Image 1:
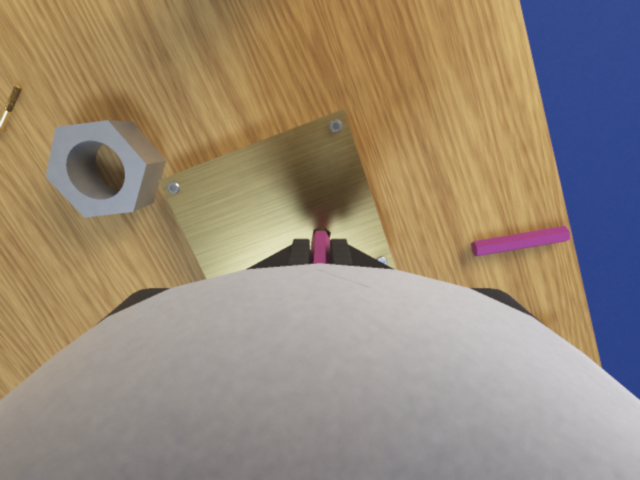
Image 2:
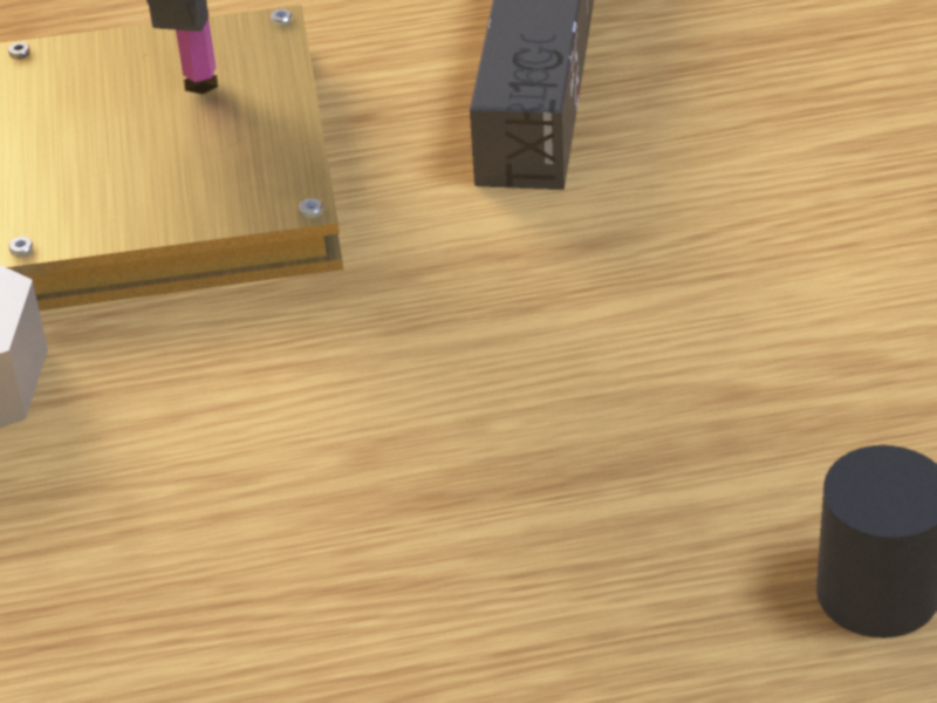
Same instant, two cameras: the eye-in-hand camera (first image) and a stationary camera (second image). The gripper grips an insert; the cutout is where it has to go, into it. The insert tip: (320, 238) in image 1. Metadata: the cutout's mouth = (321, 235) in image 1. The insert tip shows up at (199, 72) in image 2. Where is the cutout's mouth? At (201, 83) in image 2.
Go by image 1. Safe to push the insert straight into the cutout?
No. Roll the insert 20 degrees anticlockwise, as seen from its back end. Then push it straight in.
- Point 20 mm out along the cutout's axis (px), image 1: (321, 249)
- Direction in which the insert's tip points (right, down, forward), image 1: [0.01, -0.29, 0.96]
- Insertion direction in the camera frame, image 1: [0.01, -0.29, 0.96]
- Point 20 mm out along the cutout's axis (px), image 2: (190, 14)
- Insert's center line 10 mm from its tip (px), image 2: (194, 37)
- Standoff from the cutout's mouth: 3.4 mm
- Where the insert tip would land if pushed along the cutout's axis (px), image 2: (201, 83)
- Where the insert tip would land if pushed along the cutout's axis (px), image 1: (320, 236)
